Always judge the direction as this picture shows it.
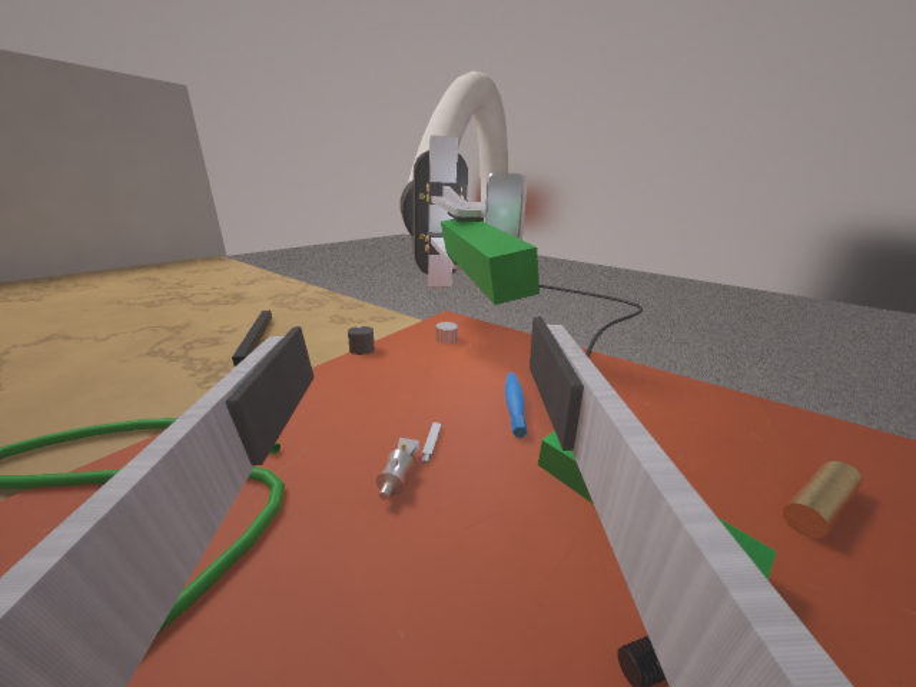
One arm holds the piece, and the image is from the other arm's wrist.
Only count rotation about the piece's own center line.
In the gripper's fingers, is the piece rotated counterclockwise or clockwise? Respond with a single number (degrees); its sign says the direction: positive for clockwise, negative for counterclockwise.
-12.8
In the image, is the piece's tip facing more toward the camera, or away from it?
toward
